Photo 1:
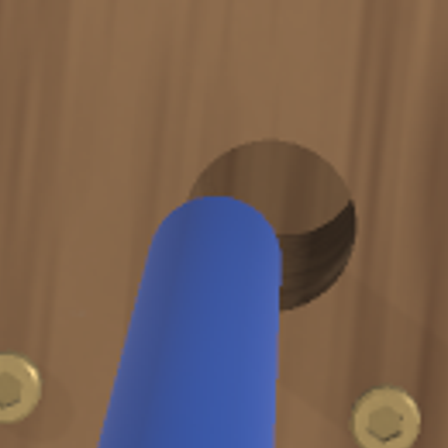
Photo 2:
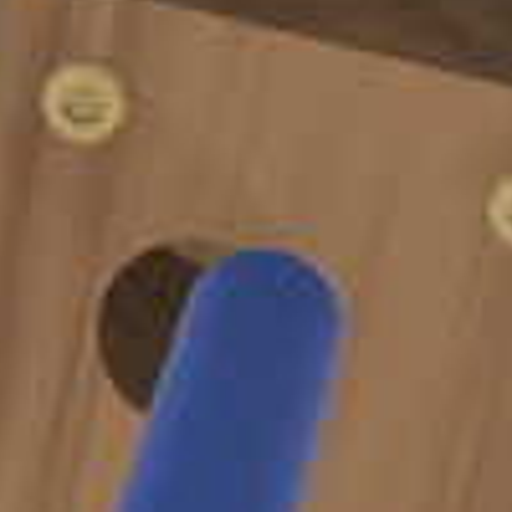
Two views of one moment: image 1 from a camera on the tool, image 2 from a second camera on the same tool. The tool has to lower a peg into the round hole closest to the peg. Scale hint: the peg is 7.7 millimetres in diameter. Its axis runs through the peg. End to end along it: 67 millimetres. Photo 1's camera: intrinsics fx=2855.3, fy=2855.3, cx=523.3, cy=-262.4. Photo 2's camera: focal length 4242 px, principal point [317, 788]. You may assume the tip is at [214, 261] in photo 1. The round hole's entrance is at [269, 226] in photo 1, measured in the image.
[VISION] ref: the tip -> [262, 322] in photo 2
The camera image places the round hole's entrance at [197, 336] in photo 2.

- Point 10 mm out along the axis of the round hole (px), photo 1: [261, 261]
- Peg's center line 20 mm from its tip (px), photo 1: [202, 343]
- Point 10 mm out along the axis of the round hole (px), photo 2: [180, 411]
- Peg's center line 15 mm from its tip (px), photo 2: [228, 436]
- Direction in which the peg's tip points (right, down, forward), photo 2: [0.09, -0.45, 0.89]
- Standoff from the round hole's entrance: 1 mm
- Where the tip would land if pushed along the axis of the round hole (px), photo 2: [264, 312]
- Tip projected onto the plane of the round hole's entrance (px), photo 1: [216, 256]
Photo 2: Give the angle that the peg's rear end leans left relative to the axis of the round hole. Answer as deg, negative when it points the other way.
2
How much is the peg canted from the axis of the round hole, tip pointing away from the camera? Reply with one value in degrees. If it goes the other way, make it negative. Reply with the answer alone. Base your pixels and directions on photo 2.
0
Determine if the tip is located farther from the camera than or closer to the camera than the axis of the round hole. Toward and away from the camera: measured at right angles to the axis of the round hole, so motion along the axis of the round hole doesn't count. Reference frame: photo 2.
Closer
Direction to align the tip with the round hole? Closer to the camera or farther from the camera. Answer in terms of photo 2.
Farther
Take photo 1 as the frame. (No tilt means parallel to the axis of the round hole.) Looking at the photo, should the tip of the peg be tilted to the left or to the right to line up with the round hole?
To the right.
